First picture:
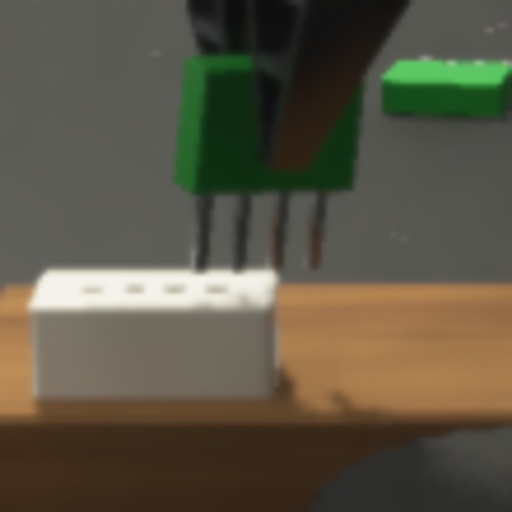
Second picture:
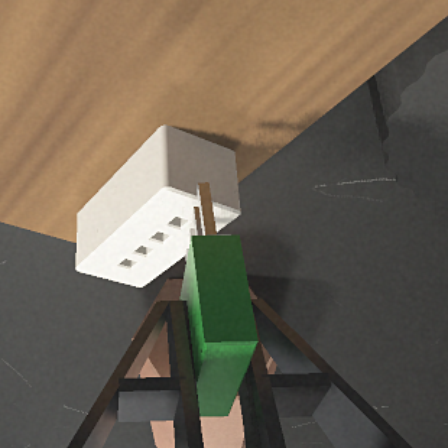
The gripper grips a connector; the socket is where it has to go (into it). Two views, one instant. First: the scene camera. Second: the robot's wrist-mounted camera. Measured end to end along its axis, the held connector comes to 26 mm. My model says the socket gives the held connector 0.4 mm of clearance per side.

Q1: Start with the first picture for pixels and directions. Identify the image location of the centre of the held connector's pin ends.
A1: [254, 271]
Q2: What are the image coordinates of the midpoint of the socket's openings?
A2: [154, 288]
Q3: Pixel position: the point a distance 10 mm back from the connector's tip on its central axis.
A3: [263, 192]
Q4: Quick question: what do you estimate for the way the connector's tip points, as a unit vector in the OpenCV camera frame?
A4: [-0.09, 0.96, 0.25]
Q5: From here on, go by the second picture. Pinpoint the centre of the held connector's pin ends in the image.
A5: [196, 220]
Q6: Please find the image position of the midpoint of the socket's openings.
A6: [152, 245]
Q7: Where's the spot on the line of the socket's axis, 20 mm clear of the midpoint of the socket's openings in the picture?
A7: [155, 361]
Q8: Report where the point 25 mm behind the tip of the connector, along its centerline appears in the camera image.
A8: [217, 375]
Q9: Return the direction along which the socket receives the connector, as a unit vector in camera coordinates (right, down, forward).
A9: [0.00, -0.89, 0.46]
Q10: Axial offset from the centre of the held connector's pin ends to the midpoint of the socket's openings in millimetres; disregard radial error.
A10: 2.1 mm
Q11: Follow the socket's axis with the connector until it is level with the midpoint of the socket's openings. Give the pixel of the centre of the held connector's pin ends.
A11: [195, 208]
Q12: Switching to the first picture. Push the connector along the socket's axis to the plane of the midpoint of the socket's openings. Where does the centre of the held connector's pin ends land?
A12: [255, 287]
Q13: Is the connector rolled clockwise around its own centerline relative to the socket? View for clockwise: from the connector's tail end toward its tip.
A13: no
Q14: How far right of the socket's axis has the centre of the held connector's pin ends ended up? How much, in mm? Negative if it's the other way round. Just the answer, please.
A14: 12.3
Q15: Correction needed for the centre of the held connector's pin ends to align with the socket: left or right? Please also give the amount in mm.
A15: left, 12.3 mm
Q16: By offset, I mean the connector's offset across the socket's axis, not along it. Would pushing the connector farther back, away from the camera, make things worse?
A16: No
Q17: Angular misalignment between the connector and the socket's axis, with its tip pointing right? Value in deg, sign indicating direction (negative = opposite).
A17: -7
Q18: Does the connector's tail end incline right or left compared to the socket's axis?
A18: right
